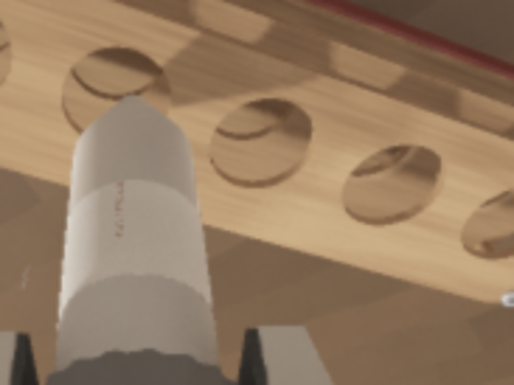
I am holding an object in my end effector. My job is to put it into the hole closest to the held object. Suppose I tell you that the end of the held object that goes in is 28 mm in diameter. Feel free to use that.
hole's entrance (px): x=116, y=100
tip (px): x=131, y=107
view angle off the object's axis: 29.9 degrees
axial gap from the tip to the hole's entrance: 1.2 mm
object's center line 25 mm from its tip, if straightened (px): x=132, y=162
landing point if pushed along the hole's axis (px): x=131, y=104
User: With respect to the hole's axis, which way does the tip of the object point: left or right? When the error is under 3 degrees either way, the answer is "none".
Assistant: none
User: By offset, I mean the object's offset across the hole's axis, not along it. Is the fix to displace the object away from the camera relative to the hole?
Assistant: No
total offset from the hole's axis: 4.3 mm
